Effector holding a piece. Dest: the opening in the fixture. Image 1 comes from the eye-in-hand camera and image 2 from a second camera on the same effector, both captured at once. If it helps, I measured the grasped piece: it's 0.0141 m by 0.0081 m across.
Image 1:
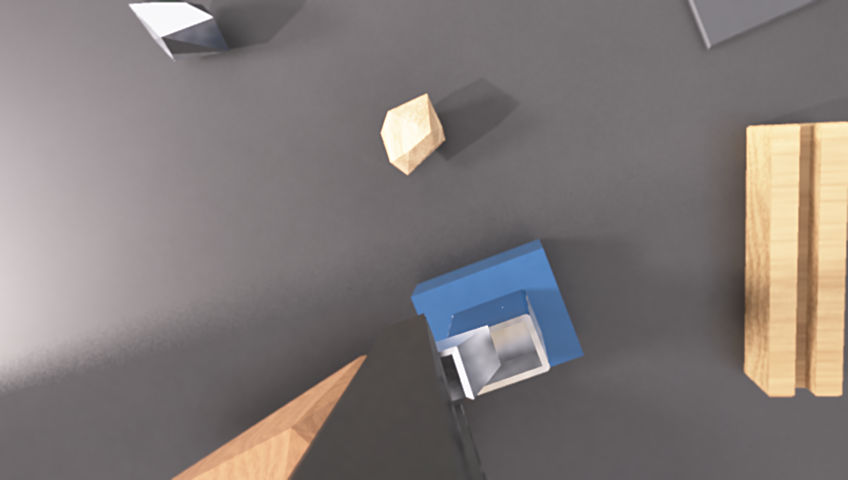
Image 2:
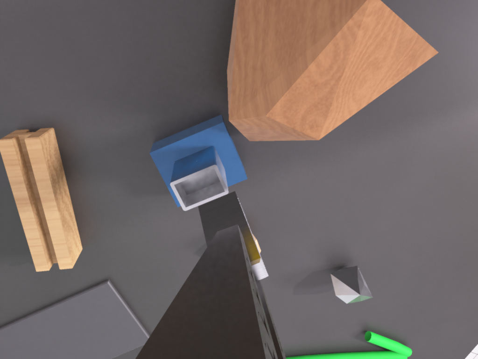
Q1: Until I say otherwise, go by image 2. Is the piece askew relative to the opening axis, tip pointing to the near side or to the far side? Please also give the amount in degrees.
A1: 9.9° to the near side
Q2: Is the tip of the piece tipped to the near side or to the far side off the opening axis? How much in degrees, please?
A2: 9.9° to the near side
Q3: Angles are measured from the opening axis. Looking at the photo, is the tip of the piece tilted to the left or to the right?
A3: To the left.
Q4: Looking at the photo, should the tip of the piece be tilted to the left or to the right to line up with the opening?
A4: To the right.
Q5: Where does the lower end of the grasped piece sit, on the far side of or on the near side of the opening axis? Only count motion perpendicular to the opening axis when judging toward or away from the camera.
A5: Far side
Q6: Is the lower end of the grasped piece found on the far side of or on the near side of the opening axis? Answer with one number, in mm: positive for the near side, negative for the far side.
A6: -3.2
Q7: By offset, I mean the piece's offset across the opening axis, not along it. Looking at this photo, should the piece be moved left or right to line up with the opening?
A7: It should be moved left.
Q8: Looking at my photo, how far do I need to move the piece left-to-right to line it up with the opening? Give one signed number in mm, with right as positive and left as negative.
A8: -7.1 mm
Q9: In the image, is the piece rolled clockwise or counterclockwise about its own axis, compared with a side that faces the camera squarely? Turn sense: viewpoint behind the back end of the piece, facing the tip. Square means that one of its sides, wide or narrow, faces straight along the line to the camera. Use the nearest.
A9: Counterclockwise
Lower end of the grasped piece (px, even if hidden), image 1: (461, 355)
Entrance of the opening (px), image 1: (497, 356)
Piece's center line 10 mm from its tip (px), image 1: (451, 362)
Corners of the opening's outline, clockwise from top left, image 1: (451, 347), (525, 320), (542, 366), (469, 391)
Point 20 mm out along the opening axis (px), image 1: (497, 390)
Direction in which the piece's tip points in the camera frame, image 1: [0.22, 0.04, 0.98]
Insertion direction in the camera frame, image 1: [0.10, -0.13, 0.99]
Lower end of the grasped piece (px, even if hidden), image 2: (220, 205)
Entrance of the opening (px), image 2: (199, 188)
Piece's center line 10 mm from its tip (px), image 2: (225, 222)
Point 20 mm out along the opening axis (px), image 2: (199, 212)
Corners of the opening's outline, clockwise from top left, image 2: (174, 184), (214, 168), (224, 191), (185, 207)
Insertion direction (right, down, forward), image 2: [-0.10, -0.37, 0.92]
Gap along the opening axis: 9.5 mm
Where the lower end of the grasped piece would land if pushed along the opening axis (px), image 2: (218, 194)
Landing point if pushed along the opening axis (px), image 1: (463, 341)
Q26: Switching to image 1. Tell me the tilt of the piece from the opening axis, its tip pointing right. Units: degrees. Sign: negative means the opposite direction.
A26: 7.8
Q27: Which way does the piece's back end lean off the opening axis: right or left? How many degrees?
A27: 7.8° left
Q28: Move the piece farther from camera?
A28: Yes
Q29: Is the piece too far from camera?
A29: No
